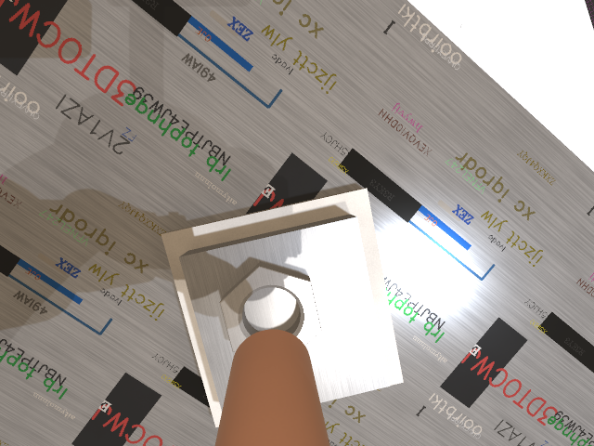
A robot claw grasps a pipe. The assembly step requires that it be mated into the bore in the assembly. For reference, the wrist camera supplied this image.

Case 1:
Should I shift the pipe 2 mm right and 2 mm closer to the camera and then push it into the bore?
Not yet. That move goes the wrong way. Tilt the pipe's rear end 2° left, pivoting on its tip. Move the pipe 2 mm left and 2 mm closer to the camera. Then guide it straight in.

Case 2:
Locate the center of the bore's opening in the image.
(271, 317)

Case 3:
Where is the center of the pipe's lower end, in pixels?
(271, 366)

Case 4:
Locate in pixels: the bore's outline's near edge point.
(273, 288)

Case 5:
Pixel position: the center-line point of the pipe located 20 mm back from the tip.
(272, 400)

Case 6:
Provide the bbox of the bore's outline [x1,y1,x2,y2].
[241, 288, 300, 344]

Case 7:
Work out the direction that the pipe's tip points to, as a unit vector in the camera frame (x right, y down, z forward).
[-0.09, -0.14, 0.99]

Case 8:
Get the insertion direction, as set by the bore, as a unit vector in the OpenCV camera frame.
[-0.05, -0.12, 0.99]

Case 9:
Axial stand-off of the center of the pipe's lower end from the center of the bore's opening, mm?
45 mm

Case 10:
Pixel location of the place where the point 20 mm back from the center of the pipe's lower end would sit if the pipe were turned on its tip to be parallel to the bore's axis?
(270, 399)

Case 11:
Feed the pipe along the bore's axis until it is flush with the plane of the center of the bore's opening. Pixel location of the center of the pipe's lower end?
(274, 319)

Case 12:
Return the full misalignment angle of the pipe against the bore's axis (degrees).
2
